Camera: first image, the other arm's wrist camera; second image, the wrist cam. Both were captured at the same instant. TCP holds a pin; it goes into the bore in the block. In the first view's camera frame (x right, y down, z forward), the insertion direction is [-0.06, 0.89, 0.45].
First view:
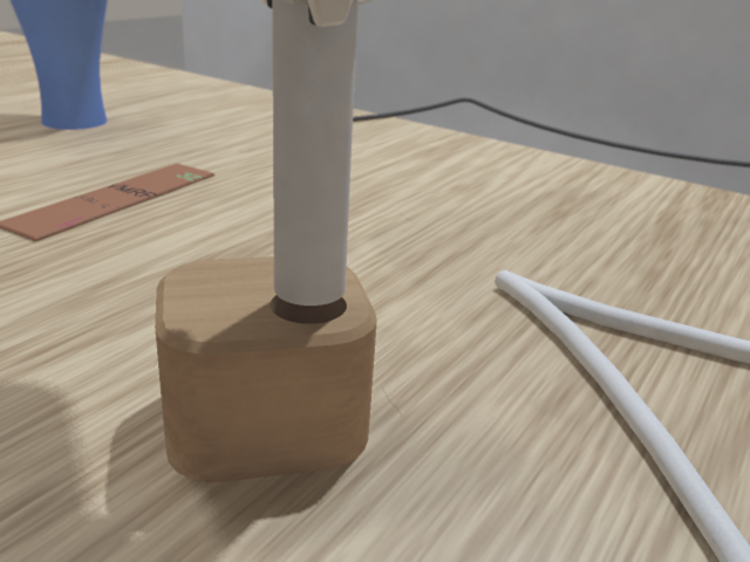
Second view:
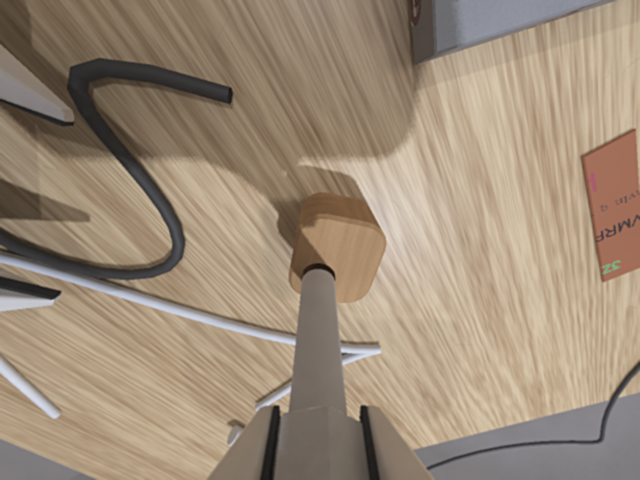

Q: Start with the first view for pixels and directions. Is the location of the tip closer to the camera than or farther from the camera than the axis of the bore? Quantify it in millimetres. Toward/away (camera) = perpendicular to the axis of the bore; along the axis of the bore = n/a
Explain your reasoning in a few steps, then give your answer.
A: The first view: tip at [309, 288], bore at [308, 304]
The second view: tip at [318, 282], bore at [318, 277]
Let g be the gap along the axis, d the offset away from the first view's camera, and s the offset to the right in the first view
s ≈ 0.1 mm
In the first view it looks 3.0 mm out along the axis: 0.88 g + 0.48 d = 3.0
In the second view it looks -0.1 mm across the axis (right is positive): 0.93 d - 0.37 s = -0.1
Solving: g = 3.4 mm, d = -0.1 mm
Answer: closer, 0.1 mm
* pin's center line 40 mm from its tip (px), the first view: [314, 66]
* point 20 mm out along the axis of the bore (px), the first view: [311, 204]
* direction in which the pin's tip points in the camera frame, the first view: [-0.06, 0.89, 0.44]
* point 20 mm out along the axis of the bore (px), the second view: [317, 313]
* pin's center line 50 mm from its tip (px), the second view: [317, 427]
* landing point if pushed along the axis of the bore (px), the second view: [318, 277]
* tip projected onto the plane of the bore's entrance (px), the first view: [309, 304]
